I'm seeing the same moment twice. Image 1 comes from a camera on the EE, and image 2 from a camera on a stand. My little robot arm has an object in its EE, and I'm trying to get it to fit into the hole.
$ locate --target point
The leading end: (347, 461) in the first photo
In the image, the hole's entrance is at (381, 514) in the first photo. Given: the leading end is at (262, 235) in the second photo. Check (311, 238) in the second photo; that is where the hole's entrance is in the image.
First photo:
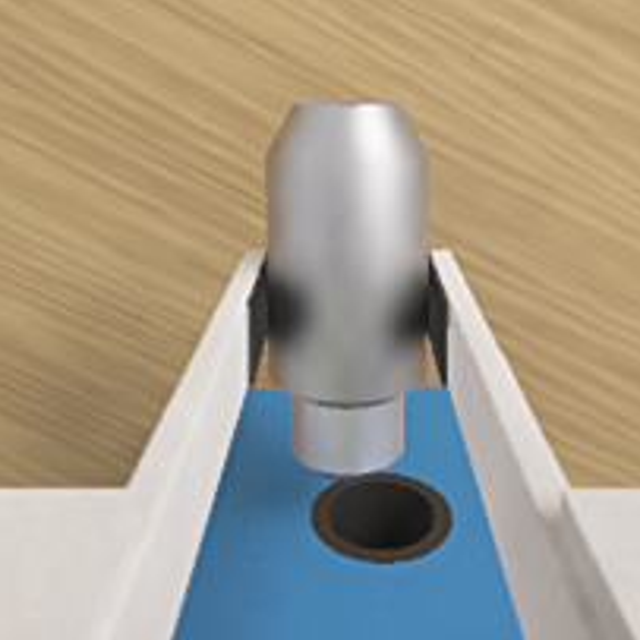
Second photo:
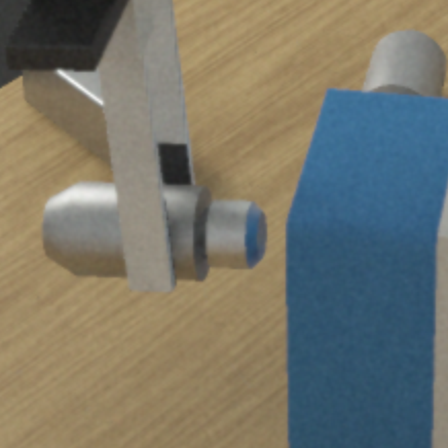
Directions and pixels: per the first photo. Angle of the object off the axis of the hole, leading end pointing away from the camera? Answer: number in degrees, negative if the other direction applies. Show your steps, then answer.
If it were straight, the object would be seen about 57° from end-on
It's seen about 62° from end-on
Its tail end leans 62 - 57 = 5° away from the camera, so its leading end points towards the camera
Answer: -5
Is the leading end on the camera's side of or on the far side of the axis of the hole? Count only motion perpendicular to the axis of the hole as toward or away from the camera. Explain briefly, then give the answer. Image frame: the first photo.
The first photo: leading end at (347, 461), hole at (381, 514)
The second photo: leading end at (262, 235), hole at (311, 238)
Let g be the gap along the axis, d the offset away from the first photo's camera, and s the offset to the right in the first photo
s ≈ -5.0 mm
In the first photo it looks 6.9 mm out along the axis: 0.81 g + 0.58 d + 0.01 s = 6.9
In the second photo it looks 11.6 mm out along the axis: 0.99 g - 0.09 d - 0.11 s = 11.6
Solving: g = 10.9 mm, d = -3.2 mm
Answer: Camera's side
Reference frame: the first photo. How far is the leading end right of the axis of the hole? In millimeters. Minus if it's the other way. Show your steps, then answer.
Leading end at (347, 461), hole at (381, 514)
Gap along the axis ≈ 10.9 mm
Pushed straight in, it lands at (347, 527)
Its miss has a component of 33.4 px left
Scale that way ≈ 6.74 px/mm
Offset = 33.4 / 6.74 = 5.0 mm
Answer: -5.0
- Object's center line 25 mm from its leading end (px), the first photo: (347, 292)
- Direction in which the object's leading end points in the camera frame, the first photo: [0.00, 0.99, 0.14]
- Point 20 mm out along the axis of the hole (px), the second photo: (228, 230)
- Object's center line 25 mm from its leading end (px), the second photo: (158, 231)
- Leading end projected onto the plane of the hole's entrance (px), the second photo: (307, 240)
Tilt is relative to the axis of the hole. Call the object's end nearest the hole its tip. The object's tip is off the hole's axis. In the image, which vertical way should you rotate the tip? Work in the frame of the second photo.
Down
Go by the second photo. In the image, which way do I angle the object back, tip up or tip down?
Tip down
